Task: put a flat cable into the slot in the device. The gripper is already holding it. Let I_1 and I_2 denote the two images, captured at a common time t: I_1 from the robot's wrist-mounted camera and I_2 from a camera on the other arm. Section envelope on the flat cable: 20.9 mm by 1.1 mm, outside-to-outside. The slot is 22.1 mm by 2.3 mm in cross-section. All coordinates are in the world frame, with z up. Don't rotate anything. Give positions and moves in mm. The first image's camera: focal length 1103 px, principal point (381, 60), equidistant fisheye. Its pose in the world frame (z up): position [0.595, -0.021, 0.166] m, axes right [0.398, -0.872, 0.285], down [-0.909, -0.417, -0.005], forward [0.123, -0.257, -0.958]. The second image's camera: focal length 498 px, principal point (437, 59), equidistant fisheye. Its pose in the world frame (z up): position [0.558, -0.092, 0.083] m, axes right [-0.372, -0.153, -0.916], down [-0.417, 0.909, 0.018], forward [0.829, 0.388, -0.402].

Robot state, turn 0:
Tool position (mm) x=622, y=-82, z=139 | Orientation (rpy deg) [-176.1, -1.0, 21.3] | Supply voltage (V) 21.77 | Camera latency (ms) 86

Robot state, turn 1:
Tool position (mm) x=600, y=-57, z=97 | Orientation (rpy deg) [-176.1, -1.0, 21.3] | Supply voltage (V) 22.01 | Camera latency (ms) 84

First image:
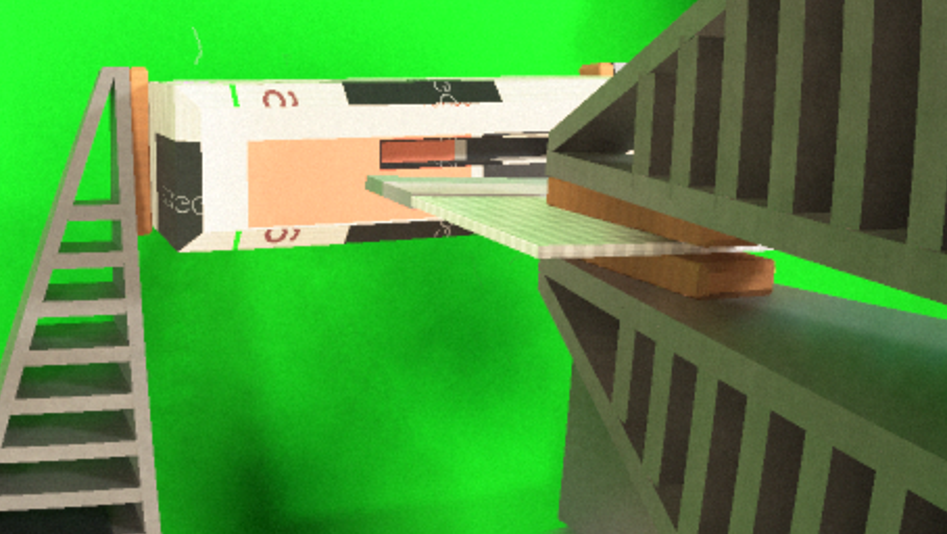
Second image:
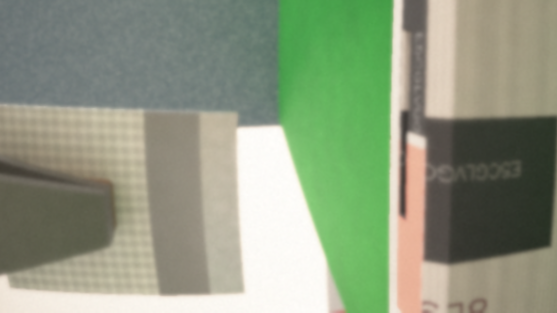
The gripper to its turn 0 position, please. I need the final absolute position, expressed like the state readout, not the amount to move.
x=622, y=-82, z=139

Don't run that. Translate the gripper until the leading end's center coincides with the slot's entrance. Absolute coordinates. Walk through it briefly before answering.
Now at x=600, y=-57, z=97
Move by x=4, y=-7, z=-20
x: 600 + 4 = 604
y: -57 - 7 = -64
z: 97 - 20 = 77
Answer: x=604, y=-64, z=77

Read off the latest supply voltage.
22.01 V
